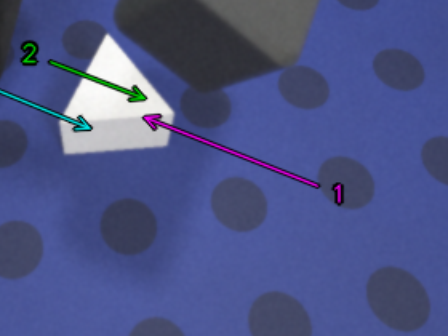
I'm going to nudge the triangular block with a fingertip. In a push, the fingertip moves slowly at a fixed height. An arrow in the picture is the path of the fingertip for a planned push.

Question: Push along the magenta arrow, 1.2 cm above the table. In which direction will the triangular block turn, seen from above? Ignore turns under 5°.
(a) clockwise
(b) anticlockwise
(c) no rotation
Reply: c
